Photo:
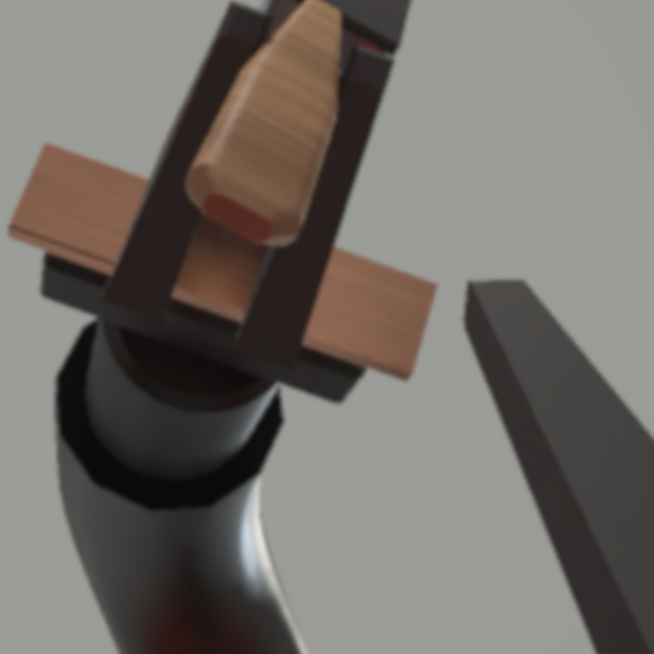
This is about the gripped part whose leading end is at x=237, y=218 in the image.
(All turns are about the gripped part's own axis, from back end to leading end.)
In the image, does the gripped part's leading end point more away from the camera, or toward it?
Toward

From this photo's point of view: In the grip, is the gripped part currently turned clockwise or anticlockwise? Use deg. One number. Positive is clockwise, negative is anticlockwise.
9
